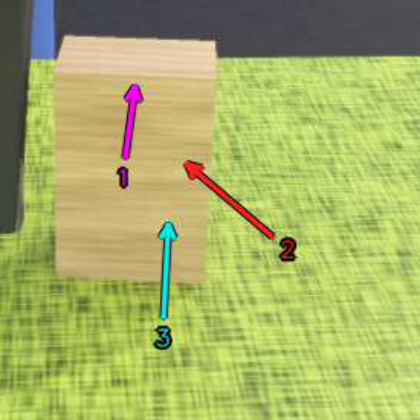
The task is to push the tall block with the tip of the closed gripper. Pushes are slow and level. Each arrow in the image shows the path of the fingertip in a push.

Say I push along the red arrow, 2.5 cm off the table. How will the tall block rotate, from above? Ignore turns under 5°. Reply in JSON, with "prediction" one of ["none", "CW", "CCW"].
{"prediction": "CCW"}
